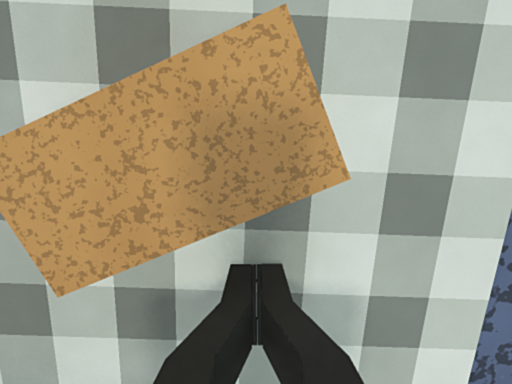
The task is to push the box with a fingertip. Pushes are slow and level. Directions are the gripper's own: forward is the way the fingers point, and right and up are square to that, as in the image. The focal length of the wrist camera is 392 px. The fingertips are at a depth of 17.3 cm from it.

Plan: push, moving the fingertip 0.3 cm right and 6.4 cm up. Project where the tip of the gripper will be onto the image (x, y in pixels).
(263, 141)

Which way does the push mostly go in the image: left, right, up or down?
up

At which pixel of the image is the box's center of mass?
(176, 149)

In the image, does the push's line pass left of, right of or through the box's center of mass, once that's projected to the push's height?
Right of it

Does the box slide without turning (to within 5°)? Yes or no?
No

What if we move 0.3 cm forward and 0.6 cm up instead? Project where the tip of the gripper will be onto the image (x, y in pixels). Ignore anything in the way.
(256, 269)

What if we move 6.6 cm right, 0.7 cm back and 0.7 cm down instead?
(410, 305)

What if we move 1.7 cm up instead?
(256, 250)
